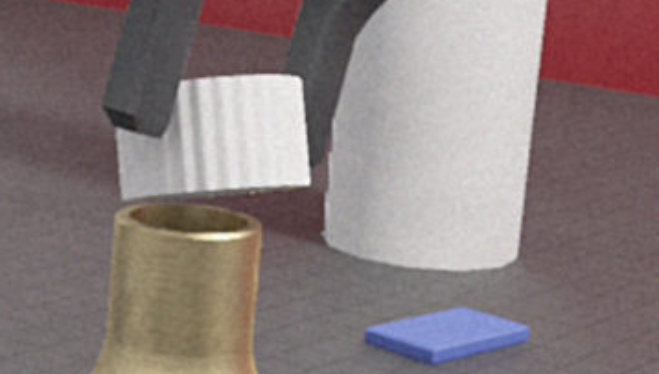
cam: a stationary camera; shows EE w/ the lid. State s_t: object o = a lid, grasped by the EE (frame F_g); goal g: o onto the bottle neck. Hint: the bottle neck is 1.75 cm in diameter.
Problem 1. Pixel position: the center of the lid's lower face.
[215, 192]
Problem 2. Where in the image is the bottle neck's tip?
[188, 218]
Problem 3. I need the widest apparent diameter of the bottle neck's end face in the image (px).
146 px
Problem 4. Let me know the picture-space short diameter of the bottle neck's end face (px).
31 px
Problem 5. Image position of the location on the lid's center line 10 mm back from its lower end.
[208, 108]
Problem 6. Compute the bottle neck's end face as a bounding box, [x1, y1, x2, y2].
[115, 202, 261, 235]
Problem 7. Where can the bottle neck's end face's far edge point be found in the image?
[190, 203]
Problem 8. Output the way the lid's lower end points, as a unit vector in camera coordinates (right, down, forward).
[0.08, 0.99, -0.07]
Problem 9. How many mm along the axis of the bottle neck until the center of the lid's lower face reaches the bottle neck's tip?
3.3 mm
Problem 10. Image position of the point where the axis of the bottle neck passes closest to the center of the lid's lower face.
[190, 191]
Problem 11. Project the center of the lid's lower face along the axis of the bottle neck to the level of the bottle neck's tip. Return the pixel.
[213, 219]
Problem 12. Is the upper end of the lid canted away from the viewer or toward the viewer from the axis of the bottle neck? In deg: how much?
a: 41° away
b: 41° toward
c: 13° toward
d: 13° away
d
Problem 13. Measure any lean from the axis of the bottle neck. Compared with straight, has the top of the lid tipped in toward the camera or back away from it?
It has tipped 13 degrees back away from the camera.
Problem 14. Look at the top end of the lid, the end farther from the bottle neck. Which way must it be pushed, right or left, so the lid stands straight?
Right
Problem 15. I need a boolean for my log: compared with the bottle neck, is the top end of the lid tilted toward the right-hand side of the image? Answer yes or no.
no
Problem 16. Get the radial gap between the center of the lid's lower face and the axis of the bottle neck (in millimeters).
3.0 mm
